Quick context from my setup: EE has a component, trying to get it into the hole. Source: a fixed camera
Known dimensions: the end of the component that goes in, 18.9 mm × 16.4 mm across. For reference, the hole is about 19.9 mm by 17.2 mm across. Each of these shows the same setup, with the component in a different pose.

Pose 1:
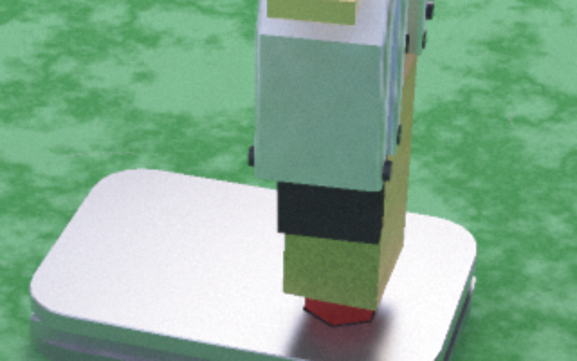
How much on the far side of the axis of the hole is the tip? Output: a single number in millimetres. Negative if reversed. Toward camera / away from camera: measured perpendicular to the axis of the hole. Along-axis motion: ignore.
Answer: 0
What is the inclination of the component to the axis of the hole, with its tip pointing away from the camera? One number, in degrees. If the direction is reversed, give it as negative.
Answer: 0
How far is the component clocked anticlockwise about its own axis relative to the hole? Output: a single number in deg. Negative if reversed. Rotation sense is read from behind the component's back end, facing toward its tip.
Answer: 0
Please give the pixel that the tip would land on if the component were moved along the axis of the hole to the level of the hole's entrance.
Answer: (342, 304)
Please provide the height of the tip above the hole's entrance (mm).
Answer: 0 mm

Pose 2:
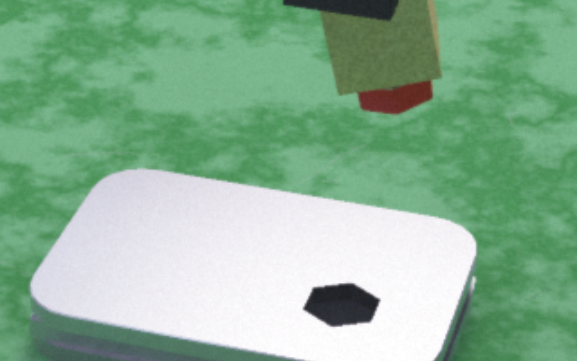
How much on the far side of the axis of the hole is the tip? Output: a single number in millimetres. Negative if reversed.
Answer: -1
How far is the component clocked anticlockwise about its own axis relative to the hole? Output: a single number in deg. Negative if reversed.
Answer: 14
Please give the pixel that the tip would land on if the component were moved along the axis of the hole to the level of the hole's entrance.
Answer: (384, 308)
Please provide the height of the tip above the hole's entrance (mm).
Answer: 59 mm

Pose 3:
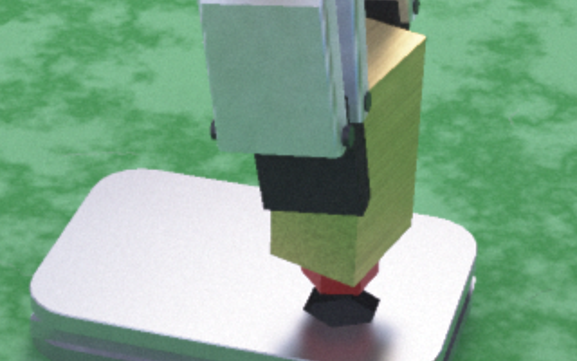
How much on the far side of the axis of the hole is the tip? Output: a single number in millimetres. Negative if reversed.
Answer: 2
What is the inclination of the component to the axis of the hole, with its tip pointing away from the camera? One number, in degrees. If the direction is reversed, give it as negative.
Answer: 3
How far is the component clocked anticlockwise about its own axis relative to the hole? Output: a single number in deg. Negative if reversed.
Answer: -15
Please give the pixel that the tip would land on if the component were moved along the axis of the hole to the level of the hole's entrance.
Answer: (338, 299)
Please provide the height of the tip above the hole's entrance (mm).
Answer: 7 mm

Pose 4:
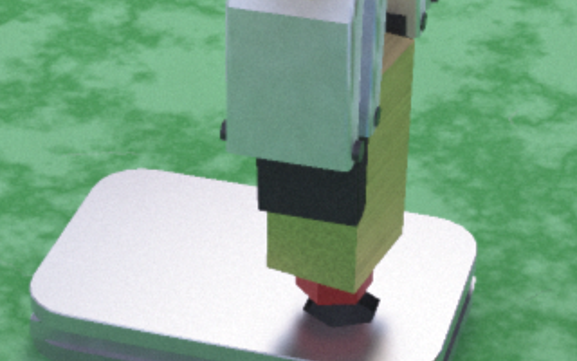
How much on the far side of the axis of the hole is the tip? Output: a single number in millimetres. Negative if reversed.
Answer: 0
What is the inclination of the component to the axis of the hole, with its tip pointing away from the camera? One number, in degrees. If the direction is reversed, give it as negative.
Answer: 0
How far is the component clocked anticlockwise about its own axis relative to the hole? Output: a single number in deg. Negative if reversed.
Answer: -10
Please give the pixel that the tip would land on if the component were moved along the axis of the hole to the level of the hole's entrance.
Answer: (333, 302)
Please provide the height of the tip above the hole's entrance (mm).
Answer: 5 mm

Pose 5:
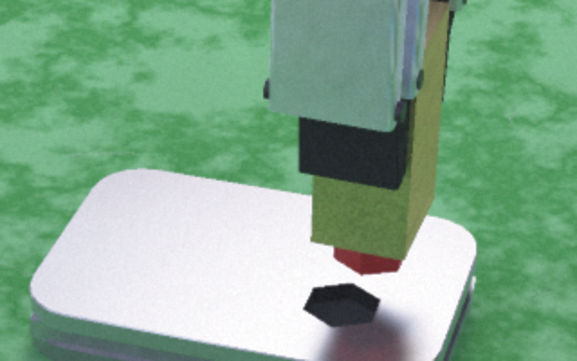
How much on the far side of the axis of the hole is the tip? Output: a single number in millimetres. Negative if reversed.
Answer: 5
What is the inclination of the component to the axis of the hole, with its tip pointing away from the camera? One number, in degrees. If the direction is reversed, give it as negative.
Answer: 0
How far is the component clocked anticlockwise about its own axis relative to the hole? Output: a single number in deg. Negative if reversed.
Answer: -2
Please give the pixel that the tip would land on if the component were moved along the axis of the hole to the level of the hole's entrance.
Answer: (369, 293)
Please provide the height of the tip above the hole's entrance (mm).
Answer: 11 mm

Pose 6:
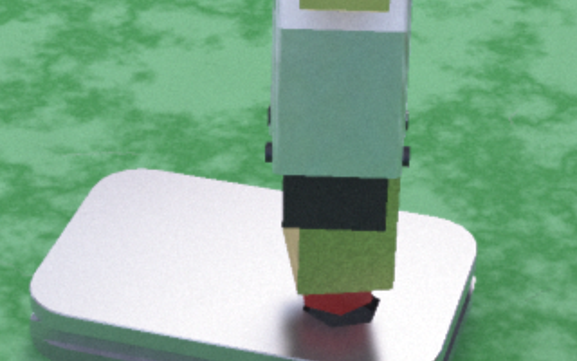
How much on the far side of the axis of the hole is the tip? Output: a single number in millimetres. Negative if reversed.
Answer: 0
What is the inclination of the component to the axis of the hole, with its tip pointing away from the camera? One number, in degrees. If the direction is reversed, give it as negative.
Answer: 0
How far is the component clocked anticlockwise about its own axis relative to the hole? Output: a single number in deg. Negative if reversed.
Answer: 23
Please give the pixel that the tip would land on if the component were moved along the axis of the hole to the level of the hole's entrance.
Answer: (334, 303)
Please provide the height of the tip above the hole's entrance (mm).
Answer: 3 mm

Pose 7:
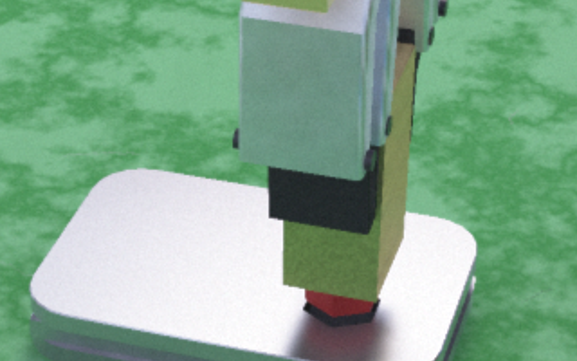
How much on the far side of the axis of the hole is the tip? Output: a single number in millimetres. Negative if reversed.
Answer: 0
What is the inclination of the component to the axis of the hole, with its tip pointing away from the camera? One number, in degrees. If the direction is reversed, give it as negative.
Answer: 0
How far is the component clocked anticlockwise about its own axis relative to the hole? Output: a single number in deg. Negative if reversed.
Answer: 0
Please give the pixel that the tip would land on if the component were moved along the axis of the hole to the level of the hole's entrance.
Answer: (341, 304)
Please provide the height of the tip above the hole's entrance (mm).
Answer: 3 mm
